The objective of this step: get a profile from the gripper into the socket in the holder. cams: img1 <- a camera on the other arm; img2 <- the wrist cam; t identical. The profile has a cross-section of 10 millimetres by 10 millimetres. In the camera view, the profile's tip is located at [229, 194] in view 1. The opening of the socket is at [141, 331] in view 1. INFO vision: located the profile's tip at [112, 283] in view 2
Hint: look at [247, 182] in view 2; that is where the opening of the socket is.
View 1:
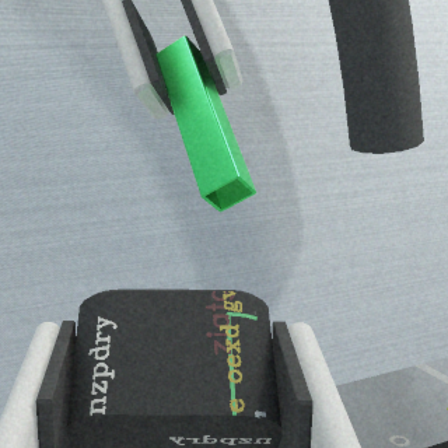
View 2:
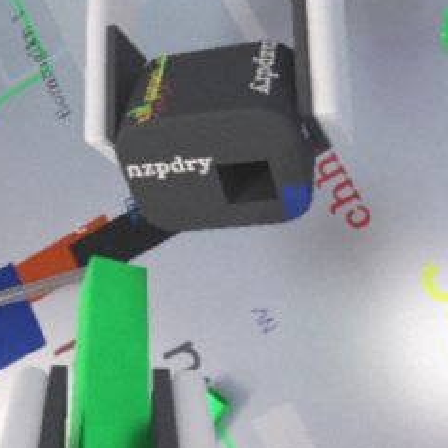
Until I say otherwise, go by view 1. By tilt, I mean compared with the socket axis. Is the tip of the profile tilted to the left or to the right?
The tip is tilted to the right.
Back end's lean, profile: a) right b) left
b
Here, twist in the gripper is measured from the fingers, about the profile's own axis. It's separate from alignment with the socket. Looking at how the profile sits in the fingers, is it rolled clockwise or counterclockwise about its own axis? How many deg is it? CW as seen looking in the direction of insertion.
Clockwise, 13°
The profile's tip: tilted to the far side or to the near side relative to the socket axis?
Far side
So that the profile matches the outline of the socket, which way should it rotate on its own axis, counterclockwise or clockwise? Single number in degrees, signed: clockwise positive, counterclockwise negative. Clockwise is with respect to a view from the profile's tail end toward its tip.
-32
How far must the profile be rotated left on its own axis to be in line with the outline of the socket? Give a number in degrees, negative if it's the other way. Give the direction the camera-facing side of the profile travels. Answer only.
-32
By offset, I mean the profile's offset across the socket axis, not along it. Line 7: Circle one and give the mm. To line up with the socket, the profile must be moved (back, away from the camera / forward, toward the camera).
Back, away from the camera, 5.5 mm
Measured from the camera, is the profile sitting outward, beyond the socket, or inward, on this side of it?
Inward
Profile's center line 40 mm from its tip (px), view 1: [185, 71]
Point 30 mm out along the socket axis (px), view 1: [145, 212]
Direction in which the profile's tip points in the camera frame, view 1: [0.22, 0.77, -0.60]
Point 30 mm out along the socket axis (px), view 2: [228, 299]
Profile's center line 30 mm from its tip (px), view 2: [109, 419]
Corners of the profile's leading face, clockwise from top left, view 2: [91, 255], [148, 267], [132, 310], [77, 299]
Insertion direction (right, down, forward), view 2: [0.22, -0.64, 0.74]
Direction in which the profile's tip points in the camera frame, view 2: [0.02, -0.53, 0.84]
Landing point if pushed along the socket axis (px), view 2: [146, 169]
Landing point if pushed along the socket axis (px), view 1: [238, 317]
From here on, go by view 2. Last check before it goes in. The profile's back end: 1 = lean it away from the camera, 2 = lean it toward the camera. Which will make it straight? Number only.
1
